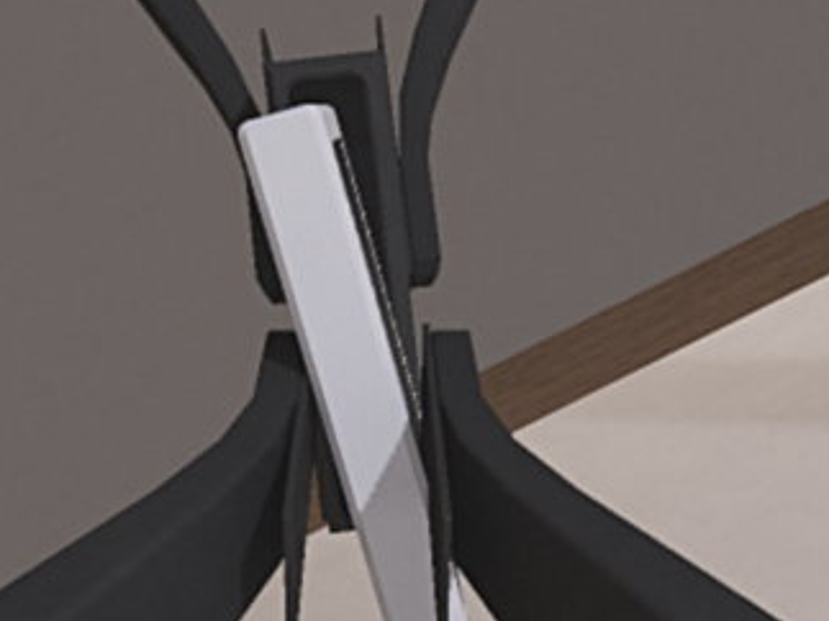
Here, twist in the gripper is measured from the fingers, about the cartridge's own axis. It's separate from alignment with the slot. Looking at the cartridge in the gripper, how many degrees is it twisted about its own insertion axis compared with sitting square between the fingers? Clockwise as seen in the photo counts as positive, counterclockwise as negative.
-16°

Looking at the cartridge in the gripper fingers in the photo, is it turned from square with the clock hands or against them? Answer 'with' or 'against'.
against

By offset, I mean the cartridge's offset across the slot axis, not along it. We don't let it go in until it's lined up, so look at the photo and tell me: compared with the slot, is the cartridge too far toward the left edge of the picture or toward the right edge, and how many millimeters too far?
Toward the right edge, 1.6 mm

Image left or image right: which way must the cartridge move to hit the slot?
Image left

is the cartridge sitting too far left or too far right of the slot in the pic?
too far right

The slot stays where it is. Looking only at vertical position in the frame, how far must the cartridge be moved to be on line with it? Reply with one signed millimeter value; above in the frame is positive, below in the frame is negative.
+2.5 mm

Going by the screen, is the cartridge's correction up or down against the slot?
The correction is up on the screen.

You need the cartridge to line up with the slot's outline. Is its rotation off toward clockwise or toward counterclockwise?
It's off toward counterclockwise.

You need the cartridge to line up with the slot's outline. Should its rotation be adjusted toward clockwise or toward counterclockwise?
It should be adjusted toward clockwise.

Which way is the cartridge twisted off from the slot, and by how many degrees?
Counterclockwise, 9°
